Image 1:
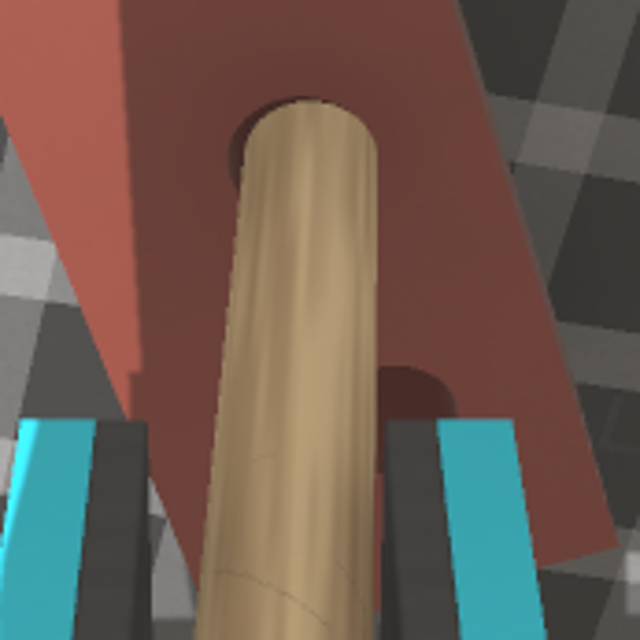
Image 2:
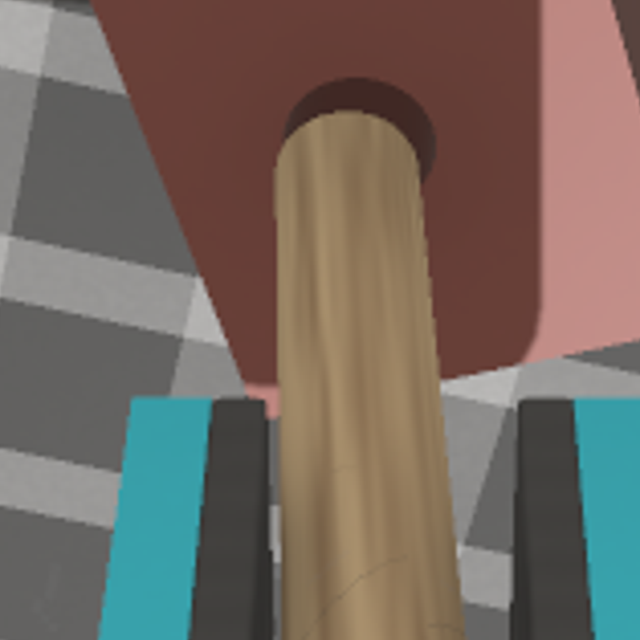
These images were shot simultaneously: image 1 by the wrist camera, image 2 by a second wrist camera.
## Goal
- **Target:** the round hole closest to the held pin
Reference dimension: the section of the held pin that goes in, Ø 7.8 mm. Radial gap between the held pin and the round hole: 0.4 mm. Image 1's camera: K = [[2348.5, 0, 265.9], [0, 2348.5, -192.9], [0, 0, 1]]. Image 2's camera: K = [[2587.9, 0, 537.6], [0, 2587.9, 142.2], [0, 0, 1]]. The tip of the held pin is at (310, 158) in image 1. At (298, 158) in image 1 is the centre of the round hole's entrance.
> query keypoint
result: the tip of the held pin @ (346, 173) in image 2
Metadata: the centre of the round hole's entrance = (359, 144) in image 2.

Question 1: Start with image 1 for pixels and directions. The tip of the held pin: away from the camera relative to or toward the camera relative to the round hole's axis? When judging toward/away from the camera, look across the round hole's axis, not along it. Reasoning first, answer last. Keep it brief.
Image 1: tip at (310, 158), round hole at (298, 158)
Image 2: tip at (346, 173), round hole at (359, 144)
Let g be the gap along the axis, d the offset away from image 1's camera, and s the offset to the right in image 1
s ≈ 0.7 mm
In image 1 it looks 0.1 mm out along the axis: 0.55 g + 0.84 d = 0.1
In image 2 it looks 1.7 mm out along the axis: 0.52 g - 0.83 d + 0.2 s = 1.7
Solving: g = 1.6 mm, d = -0.9 mm
So: Toward

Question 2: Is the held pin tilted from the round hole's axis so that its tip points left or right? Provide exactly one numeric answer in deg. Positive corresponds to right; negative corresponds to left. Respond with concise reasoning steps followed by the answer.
Tip at (310, 158)
30 mm back along its center line: (291, 505)
If it were straight, that would be at (356, 507)
The difference has a component of 64.6 px left
At about 21.18 px/mm, that's 64.6 / 21.18 = 3.1 mm
Its rear end leans asin(3.1 / 30) = 6° that way, so its tip points right
So: 6

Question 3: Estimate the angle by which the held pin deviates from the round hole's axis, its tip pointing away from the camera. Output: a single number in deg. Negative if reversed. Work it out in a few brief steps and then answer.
If it were straight, the held pin would be seen about 33° from end-on
It's seen about 33° from end-on
Its rear end leans 33 - 33 = 0°
So: 0
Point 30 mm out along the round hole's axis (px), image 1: (340, 501)
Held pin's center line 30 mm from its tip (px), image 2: (366, 518)
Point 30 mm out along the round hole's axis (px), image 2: (314, 480)
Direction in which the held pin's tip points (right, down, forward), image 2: [-0.09, -0.51, 0.85]
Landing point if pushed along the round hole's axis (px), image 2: (348, 158)
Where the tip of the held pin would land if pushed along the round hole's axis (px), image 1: (309, 144)

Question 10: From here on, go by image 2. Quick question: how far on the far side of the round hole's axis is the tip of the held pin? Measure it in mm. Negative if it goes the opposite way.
1.0

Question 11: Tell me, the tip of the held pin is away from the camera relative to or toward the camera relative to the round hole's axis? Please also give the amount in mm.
Away, 1.0 mm
